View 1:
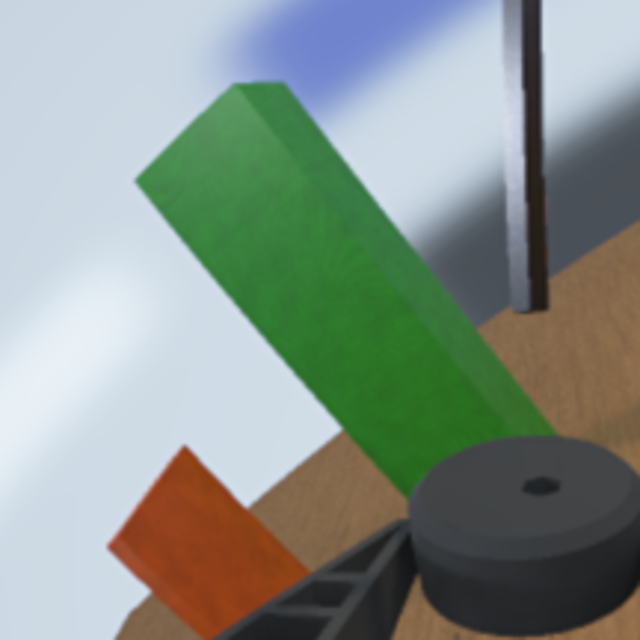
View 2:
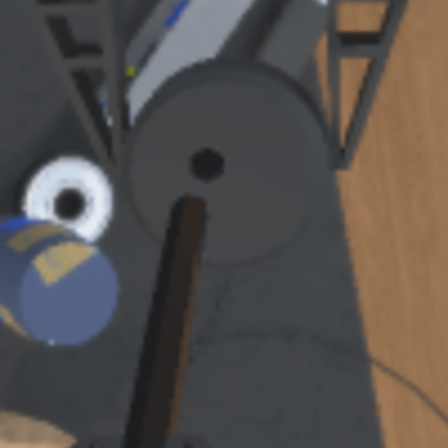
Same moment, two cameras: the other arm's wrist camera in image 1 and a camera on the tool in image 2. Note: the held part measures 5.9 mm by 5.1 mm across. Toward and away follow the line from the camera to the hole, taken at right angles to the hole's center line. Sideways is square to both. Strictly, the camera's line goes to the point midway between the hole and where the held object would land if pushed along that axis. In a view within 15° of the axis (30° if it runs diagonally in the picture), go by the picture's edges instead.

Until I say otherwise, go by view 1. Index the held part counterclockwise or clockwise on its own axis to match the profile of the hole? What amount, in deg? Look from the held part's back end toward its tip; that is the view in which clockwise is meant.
Can't tell exactly from this view: probably between 25° clockwise and 8° counterclockwise. I'd look again from closer, or from another side.
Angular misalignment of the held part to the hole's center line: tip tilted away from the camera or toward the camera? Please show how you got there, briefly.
If it were straight, the held part would be seen about 74° from end-on
It's seen about 82° from end-on
Its back end leans 82 - 74 = 8° away from the camera, so its tip points toward the camera
Answer: Toward
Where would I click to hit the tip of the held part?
(531, 310)
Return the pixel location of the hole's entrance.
(541, 486)
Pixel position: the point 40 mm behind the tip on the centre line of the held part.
(522, 25)
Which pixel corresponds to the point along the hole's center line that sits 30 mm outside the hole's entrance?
(531, 295)
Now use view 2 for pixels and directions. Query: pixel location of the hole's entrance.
(207, 165)
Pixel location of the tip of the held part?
(190, 209)
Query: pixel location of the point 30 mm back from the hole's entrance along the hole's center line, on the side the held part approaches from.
(187, 213)
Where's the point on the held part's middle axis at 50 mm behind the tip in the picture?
(159, 379)
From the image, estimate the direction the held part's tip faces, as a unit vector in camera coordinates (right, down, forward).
[-0.04, -0.61, 0.79]
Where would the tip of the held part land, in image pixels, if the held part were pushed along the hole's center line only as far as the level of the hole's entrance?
(207, 165)
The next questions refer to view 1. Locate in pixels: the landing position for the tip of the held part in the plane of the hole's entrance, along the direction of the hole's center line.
(540, 485)
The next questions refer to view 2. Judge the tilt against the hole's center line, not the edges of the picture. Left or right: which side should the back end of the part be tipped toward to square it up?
Left
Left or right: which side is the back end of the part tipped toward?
Right
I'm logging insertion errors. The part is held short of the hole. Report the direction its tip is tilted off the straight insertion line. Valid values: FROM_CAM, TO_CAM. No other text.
TO_CAM
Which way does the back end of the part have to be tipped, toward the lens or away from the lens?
Toward the lens
